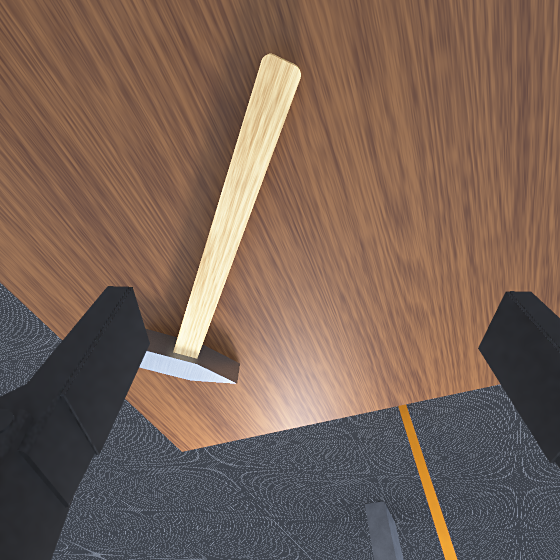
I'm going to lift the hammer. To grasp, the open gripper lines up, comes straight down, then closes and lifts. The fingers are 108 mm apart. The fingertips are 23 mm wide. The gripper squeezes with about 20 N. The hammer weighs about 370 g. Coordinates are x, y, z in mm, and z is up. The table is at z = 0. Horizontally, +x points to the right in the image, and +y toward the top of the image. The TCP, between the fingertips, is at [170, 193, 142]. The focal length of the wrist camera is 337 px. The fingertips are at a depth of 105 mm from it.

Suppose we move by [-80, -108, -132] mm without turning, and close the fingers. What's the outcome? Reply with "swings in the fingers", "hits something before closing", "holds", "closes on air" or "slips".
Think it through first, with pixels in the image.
Open fingertips: [132, 307] and [264, 309]
Their height above the table: 9 mm
Way in: clear.
The fingers overlap it by 8 mm from their tips.
Width at the pads: 30 mm
Once gripped, the pads press on it head-on.
Weight: about 370 g
Center of mass: [185, 344], 44 mm horizontally from the middle of where it's gripped
The pads can hold that.
Answer: holds
